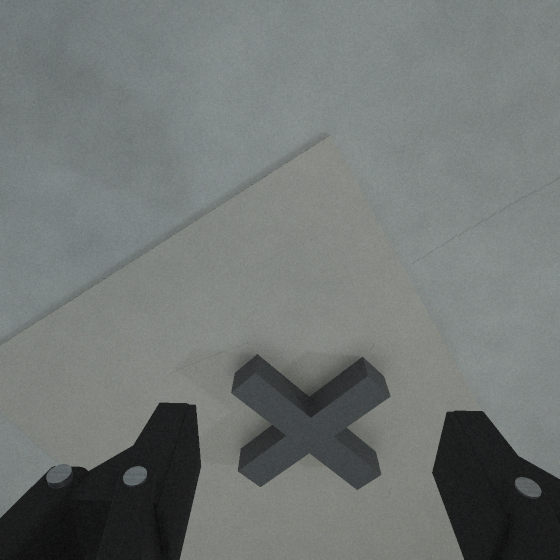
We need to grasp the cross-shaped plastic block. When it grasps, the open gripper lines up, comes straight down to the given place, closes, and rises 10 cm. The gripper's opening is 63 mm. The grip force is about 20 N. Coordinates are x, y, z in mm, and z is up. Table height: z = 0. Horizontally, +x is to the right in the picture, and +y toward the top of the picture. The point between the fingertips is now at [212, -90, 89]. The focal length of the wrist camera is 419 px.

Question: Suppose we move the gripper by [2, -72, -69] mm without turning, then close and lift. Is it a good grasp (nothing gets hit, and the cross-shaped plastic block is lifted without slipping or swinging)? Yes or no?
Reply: No

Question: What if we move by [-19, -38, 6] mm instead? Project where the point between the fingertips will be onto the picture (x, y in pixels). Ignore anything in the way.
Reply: [247, 553]

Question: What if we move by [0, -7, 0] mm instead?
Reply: [317, 457]
